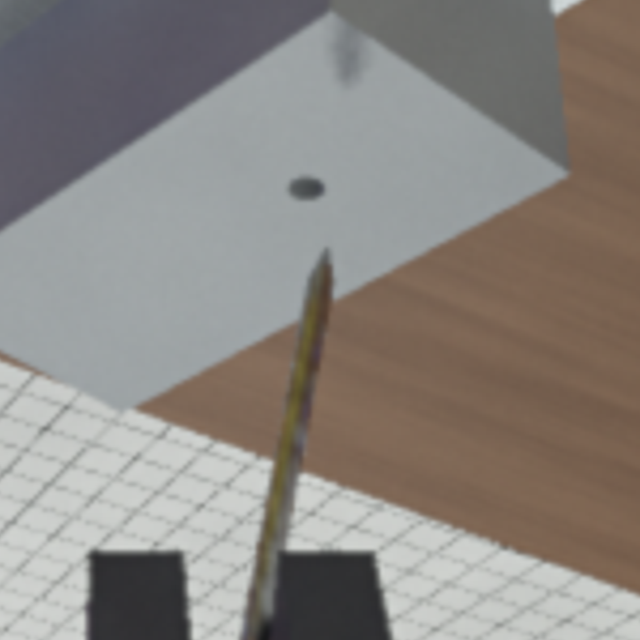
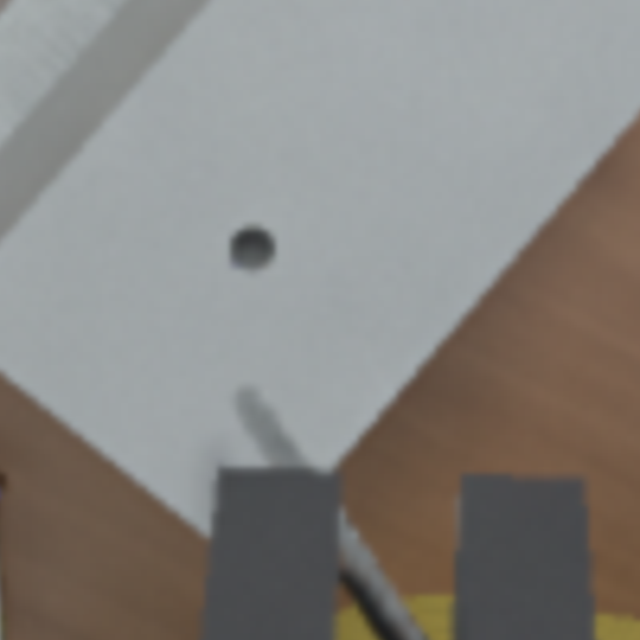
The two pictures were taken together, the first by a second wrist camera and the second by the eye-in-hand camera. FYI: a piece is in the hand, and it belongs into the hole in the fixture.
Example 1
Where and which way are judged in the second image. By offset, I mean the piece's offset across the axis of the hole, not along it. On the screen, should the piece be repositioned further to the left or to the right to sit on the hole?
It should be repositioned further to the right.

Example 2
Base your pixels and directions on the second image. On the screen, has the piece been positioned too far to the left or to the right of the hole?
It has been positioned too far to the left.

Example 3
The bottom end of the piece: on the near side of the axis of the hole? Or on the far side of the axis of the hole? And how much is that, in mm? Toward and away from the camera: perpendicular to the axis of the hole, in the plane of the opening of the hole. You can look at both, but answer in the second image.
Far side, 6 mm

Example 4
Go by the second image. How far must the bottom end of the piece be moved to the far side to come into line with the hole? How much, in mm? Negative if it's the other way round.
-6

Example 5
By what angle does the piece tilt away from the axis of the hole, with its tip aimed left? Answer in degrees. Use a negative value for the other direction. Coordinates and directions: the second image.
9

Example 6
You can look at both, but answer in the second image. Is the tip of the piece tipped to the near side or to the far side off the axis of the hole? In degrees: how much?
Far side, 3°
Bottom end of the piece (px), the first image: (327, 247)
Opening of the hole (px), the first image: (306, 189)
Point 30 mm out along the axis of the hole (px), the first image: (303, 476)
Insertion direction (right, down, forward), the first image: [0.10, -0.76, 0.65]
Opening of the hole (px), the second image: (251, 249)
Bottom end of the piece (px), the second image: (239, 388)
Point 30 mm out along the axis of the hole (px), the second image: (275, 406)
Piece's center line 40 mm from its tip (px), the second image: (374, 596)
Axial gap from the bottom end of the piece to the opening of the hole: 11 mm
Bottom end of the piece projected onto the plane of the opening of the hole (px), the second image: (232, 331)
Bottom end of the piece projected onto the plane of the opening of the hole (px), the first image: (327, 148)

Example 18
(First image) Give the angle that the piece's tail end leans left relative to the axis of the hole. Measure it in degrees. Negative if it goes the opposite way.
9

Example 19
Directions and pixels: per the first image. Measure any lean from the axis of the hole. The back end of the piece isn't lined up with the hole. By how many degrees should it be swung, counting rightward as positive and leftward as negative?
+9°

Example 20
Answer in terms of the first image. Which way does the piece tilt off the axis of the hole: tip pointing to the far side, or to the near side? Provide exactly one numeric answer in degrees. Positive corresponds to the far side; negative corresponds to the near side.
-4

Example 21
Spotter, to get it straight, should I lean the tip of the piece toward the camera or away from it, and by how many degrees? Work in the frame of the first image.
Away from the camera, 4°
